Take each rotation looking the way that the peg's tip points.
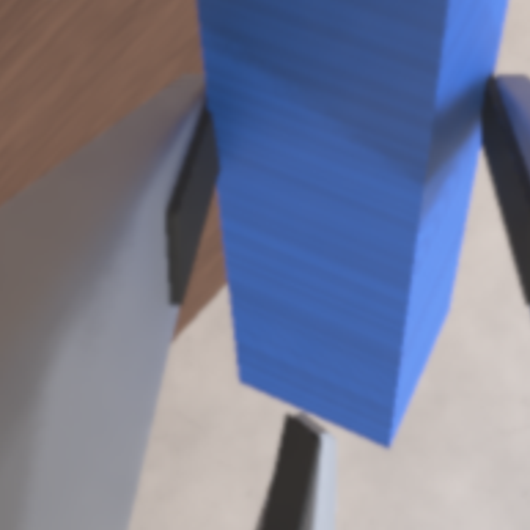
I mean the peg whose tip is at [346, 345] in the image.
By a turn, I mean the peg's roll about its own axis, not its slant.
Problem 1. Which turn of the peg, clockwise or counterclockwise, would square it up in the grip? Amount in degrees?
Counterclockwise, 24 degrees

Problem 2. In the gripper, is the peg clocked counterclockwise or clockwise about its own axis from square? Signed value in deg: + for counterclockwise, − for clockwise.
-24
